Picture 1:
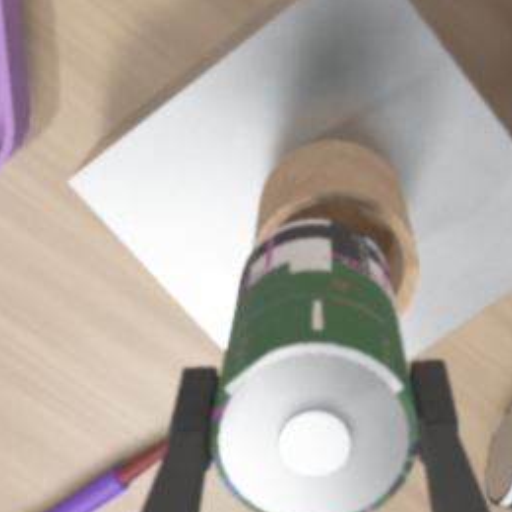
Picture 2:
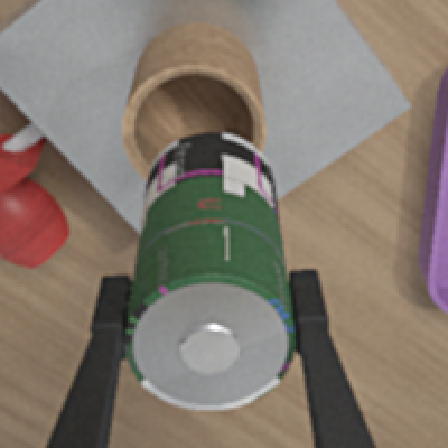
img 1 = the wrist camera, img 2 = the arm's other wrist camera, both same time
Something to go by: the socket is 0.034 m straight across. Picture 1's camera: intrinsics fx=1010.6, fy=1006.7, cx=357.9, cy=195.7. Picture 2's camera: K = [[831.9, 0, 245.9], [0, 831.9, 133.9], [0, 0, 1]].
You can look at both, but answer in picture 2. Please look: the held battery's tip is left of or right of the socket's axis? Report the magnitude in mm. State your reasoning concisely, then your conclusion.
Tip at (210, 189), socket at (194, 133)
Gap along the axis ≈ 23.3 mm
Pushed straight in, it lands at (210, 151)
Its miss has a component of 16.8 px right
Scale that way ≈ 3.55 px/mm
Offset = 16.8 / 3.55 = 4.7 mm
Answer: 4.7 mm right
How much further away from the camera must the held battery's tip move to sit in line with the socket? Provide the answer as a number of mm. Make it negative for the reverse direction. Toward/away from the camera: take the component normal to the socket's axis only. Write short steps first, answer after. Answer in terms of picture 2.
Picture 2: tip at (210, 189), socket at (194, 133)
Picture 1: tip at (315, 291), socket at (334, 271)
Let g be the gap along the axis, d the offset away from picture 2's camera, and s the offset to the right in picture 2
s ≈ 4.7 mm
In picture 2 it looks 14.1 mm out along the axis: 0.4 g + 0.92 d - 0.02 s = 14.1
In picture 1 it looks 4.2 mm out along the axis: 0.4 g - 0.91 d - 0.06 s = 4.2
Solving: g = 23.3 mm, d = 5.3 mm
Answer: -5.3
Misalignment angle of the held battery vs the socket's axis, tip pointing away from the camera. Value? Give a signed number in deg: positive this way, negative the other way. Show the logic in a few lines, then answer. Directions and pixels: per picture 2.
Tip at (210, 189)
50 mm back along its center line: (210, 310)
If it were straight, that would be at (210, 302)
The difference has a component of 9.0 px away from the camera
At about 4.12 px/mm, that's 9.0 / 4.12 = 2.2 mm
Its tail end leans asin(2.2 / 50) = 3° that way, so its tip points towards the camera
Answer: -3
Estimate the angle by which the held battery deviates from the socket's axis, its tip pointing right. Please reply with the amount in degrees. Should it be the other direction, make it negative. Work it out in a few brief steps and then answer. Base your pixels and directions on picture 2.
Tip at (210, 189)
50 mm back along its center line: (210, 310)
If it were straight, that would be at (210, 302)
The difference has a component of 0.3 px right
At about 4.93 px/mm, that's 0.3 / 4.93 = 0.1 mm
Its tail end leans asin(0.1 / 50) = 0° that way
Answer: 0
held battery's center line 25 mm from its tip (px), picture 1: (315, 341)
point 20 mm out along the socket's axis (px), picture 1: (336, 307)
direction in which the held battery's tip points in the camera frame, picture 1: [-0.04, -0.29, 0.96]
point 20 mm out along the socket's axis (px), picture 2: (192, 164)
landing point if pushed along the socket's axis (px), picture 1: (315, 250)
